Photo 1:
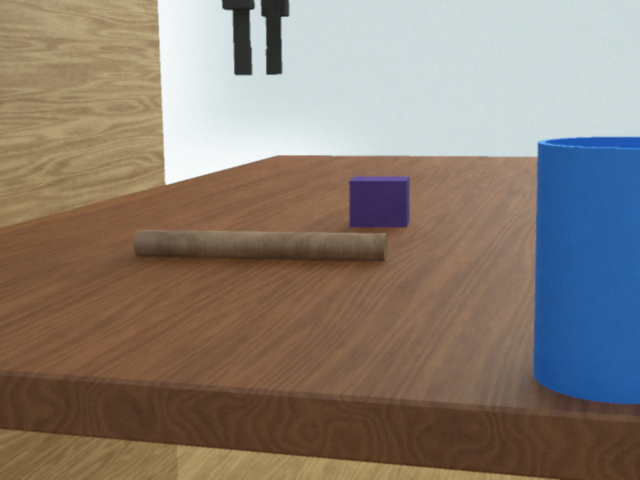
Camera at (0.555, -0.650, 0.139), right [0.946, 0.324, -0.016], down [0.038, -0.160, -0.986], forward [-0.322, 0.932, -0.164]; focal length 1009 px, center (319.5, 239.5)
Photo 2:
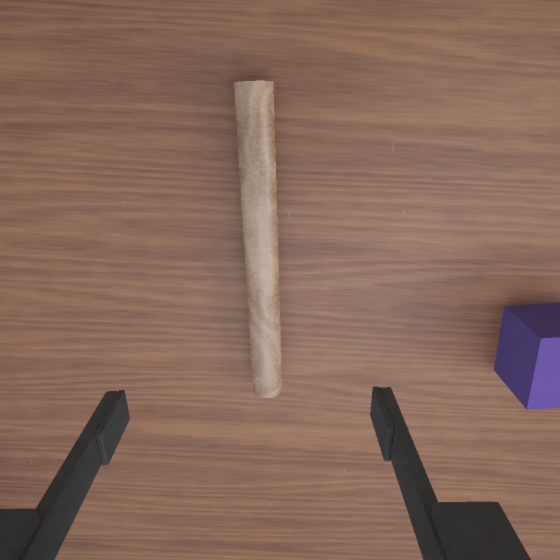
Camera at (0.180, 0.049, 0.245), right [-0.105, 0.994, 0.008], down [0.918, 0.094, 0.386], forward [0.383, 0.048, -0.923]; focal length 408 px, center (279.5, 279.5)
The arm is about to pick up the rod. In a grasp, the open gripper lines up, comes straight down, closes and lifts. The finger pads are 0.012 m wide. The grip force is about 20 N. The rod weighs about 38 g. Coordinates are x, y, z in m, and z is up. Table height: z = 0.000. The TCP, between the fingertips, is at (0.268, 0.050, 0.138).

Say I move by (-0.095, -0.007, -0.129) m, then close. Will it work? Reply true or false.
true

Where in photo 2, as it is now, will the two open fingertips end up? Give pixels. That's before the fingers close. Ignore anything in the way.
(190, 95) and (340, 93)

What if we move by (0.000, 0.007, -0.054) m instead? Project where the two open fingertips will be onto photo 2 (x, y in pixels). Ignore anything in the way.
(184, 324) and (360, 322)

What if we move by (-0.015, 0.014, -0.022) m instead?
(186, 332) and (403, 329)

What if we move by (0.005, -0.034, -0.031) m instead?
(69, 355) and (268, 352)

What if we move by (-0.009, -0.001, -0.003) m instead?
(128, 375) and (372, 372)

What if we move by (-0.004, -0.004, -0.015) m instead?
(131, 366) and (354, 363)

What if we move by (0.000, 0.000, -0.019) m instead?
(145, 368) and (359, 365)

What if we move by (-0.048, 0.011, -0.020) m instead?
(175, 249) and (417, 246)

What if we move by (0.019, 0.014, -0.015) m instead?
(180, 421) and (389, 418)
